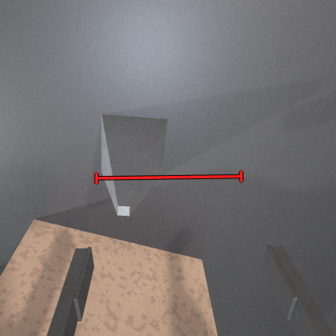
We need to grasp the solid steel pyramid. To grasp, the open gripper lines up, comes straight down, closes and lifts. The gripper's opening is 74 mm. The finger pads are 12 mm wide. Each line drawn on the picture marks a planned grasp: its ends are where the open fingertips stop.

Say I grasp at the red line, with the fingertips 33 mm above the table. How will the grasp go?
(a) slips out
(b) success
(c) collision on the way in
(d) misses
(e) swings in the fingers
b
